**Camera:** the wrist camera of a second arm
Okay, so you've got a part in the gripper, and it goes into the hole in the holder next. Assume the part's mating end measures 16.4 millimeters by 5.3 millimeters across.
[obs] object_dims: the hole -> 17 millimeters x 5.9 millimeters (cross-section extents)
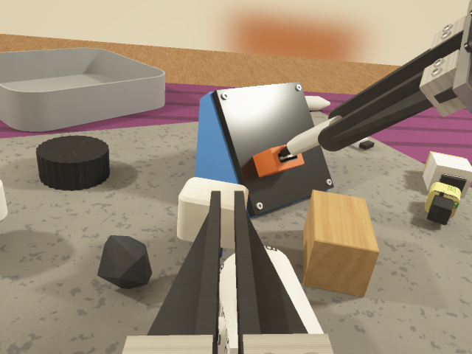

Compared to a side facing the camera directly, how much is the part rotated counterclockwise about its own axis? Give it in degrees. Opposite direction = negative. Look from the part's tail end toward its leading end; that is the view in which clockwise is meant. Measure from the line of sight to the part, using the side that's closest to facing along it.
8
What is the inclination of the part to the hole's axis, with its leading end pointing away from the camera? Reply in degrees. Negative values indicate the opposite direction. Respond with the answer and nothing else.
-5
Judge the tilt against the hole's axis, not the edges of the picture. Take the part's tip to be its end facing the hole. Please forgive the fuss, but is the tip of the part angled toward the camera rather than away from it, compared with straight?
Yes
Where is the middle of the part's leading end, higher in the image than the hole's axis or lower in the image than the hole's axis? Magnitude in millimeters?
Higher, 4.5 mm
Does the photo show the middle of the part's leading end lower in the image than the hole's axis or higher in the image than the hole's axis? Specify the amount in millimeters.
Higher, 4.5 mm
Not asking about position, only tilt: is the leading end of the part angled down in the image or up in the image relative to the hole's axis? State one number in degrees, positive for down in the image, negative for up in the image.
3
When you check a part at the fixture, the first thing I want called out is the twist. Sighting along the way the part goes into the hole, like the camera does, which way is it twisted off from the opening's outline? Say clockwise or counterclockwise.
counterclockwise
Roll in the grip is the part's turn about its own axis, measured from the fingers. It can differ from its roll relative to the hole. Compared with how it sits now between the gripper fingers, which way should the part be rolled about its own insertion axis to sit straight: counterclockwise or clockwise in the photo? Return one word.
counterclockwise
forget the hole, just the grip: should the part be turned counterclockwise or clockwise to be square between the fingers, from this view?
counterclockwise
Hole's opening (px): [288, 156]
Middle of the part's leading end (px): [287, 149]
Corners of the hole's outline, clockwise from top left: [278, 154], [295, 150], [297, 158], [280, 162]
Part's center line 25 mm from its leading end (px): [313, 137]
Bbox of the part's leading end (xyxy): [279, 141, 295, 157]
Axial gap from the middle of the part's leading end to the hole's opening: 1.1 mm
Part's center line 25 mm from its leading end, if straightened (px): [312, 139]
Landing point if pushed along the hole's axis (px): [286, 150]
